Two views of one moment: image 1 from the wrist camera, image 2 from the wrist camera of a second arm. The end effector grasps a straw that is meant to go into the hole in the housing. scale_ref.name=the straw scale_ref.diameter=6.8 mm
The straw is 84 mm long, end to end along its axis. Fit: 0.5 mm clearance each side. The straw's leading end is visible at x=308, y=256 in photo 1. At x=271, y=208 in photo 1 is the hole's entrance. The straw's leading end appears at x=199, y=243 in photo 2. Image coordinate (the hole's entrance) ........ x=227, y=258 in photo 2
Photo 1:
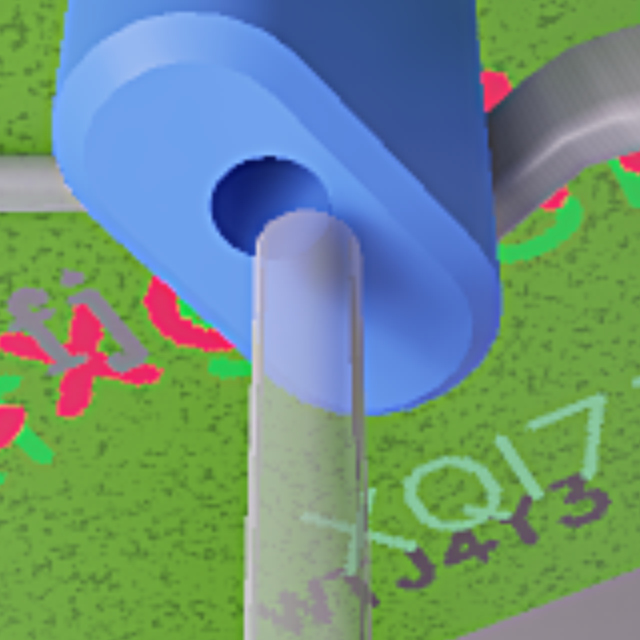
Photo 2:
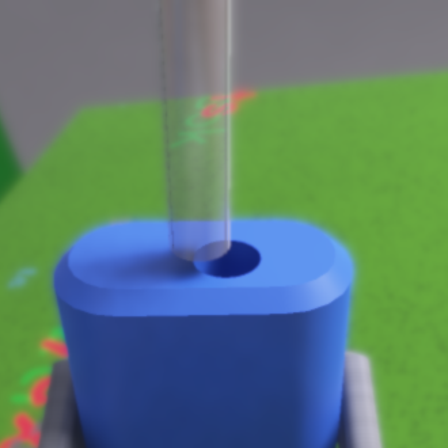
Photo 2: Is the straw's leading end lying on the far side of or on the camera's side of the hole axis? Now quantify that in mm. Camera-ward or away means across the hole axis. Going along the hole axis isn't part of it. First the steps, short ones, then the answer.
Photo 2: tip at x=199, y=243, hole at x=227, y=258
Photo 1: tip at x=308, y=256, hole at x=271, y=208
Let g be the gap along the axis, d the offset away from photo 2's camera, and s the offset to the right in photo 2
s ≈ -3.0 mm
In photo 2 it looks 1.7 mm out along the axis: 0.83 g + 0.56 d + 0.01 s = 1.7
In photo 1 it looks 2.4 mm across the axis (right is positive): -0.7 d - 0.71 s = 2.4
Solving: g = 2.3 mm, d = -0.4 mm
Answer: Camera's side, 0.4 mm
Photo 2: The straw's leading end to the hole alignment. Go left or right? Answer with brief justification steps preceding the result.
Tip at x=199, y=243, hole at x=227, y=258
Gap along the axis ≈ 2.4 mm
Pushed straight in, it lands at x=200, y=261
Its miss has a component of 26.8 px left
Scale that way ≈ 8.88 px/mm
Offset = 26.8 / 8.88 = 3.0 mm
Answer: Right
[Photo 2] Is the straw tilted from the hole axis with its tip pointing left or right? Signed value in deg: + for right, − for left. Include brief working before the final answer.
Tip at x=199, y=243
20 mm back along its center line: x=195, y=67
If it were straight, that would be at x=189, y=64
The difference has a component of 5.8 px right
At about 10.63 px/mm, that's 5.8 / 10.63 = 0.5 mm
Its back end leans asin(0.5 / 20) = 1° that way, so its tip points left
Answer: -1
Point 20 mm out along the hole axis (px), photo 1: x=266, y=407
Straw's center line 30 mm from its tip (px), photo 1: x=307, y=561
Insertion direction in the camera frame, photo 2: [0.00, 0.78, 0.63]
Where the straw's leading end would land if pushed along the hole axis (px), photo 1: x=308, y=234
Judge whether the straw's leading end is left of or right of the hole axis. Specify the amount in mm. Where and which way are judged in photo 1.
Right, 2.4 mm
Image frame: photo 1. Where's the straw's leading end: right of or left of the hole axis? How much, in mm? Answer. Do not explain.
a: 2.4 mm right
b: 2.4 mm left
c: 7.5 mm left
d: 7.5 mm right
a
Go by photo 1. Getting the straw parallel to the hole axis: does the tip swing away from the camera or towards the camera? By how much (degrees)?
Towards, 2°
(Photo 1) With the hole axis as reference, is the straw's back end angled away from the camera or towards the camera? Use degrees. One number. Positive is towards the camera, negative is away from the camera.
2
